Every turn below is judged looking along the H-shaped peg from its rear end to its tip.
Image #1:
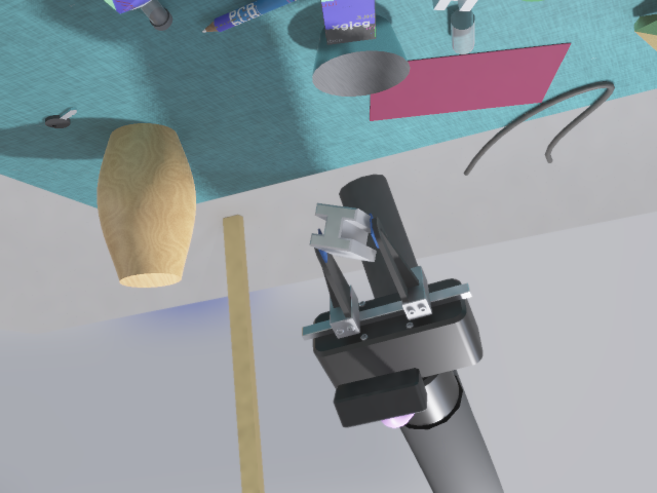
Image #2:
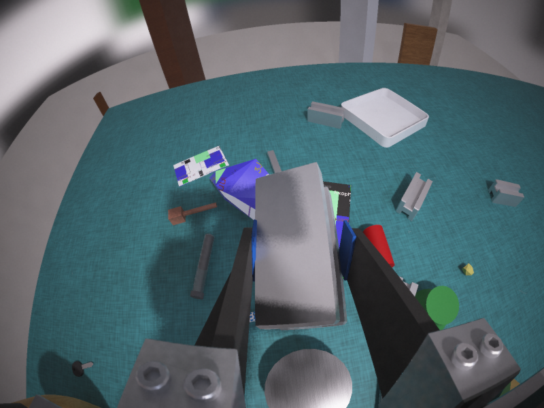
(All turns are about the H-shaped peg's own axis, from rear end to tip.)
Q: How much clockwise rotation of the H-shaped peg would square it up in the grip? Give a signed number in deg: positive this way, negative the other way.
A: 24.5

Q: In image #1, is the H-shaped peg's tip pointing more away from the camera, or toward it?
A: Toward
